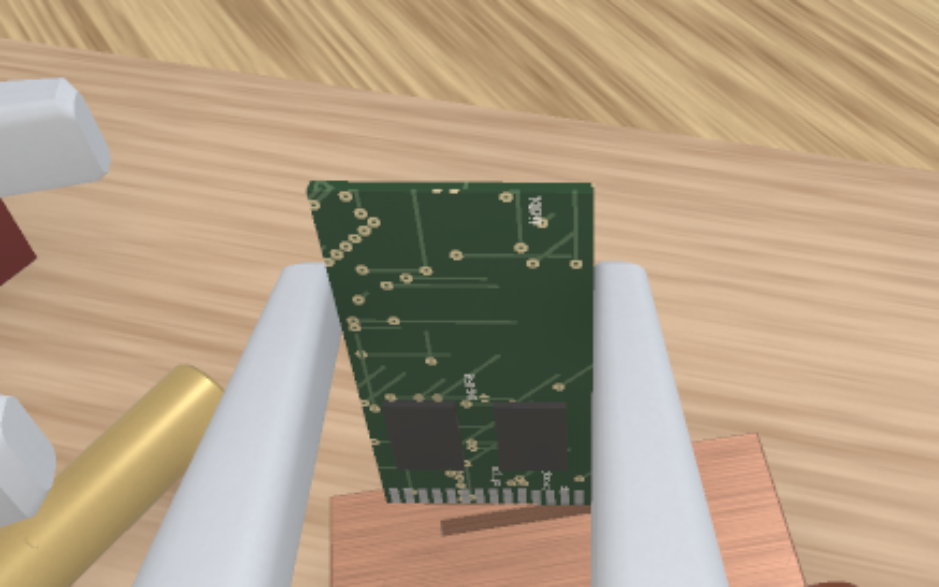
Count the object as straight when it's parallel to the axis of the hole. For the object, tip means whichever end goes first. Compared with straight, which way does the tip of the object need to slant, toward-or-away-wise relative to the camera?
Away from the camera
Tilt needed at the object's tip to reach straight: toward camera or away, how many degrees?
Away, 2°
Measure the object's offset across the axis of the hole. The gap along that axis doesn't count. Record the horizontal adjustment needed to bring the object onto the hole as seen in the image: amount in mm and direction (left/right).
7.4 mm right
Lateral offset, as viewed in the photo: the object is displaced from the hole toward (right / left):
Left
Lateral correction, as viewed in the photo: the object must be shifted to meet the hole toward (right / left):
Right
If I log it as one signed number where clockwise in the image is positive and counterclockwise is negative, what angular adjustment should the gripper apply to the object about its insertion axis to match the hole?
-10°
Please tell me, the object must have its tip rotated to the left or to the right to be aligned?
To the right.
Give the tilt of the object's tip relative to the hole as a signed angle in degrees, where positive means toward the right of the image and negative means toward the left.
-2°
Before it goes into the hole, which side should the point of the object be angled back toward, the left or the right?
It should be angled back toward the right.
